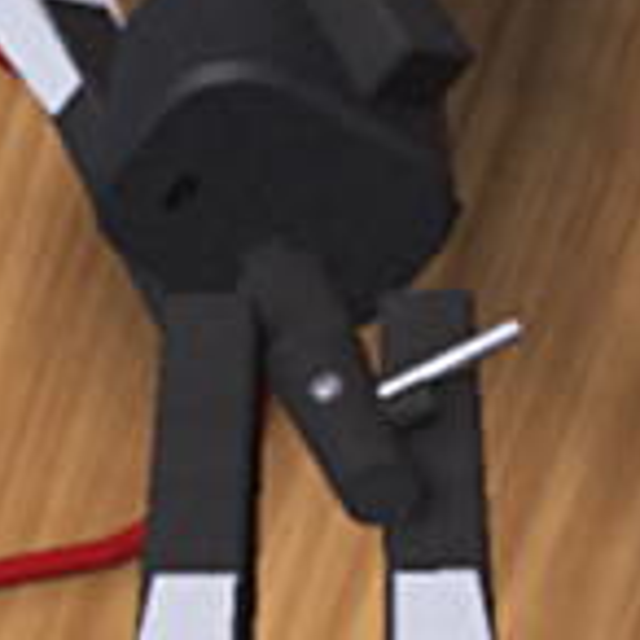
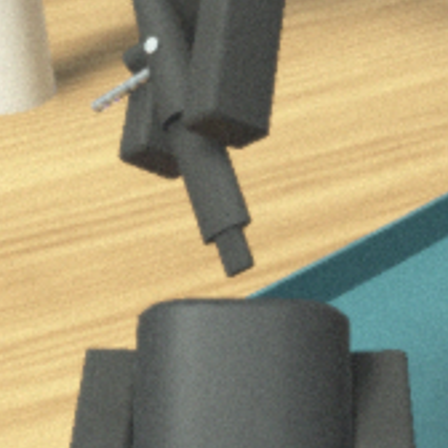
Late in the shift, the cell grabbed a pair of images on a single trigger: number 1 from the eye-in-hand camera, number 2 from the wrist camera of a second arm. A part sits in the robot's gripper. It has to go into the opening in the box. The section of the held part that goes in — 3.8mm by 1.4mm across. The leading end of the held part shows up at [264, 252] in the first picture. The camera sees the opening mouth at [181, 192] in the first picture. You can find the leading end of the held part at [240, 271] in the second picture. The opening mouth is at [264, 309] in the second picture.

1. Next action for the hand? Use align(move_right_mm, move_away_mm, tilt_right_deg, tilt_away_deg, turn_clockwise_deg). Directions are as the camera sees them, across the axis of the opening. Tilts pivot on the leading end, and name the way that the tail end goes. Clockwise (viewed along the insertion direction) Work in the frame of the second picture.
align(2.5, -6.0, 19, -2, -33)

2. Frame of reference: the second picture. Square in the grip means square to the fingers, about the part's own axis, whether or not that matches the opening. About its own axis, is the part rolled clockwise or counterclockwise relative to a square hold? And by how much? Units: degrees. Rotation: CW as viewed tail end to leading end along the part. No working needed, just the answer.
counterclockwise, 22°

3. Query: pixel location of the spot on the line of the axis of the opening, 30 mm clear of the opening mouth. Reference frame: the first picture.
[157, 463]

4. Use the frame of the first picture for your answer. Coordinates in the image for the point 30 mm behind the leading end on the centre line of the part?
[352, 437]

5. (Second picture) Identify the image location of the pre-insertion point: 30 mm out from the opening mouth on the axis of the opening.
[266, 48]

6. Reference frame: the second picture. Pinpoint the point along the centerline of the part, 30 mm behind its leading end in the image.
[164, 39]

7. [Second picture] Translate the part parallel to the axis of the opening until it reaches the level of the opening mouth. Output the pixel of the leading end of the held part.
[240, 322]

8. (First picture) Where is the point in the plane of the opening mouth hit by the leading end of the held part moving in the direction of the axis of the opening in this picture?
[266, 206]

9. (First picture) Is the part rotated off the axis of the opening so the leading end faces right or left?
left

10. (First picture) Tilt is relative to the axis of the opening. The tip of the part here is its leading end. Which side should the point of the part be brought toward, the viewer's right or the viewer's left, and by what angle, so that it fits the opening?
The viewer's right, 10°
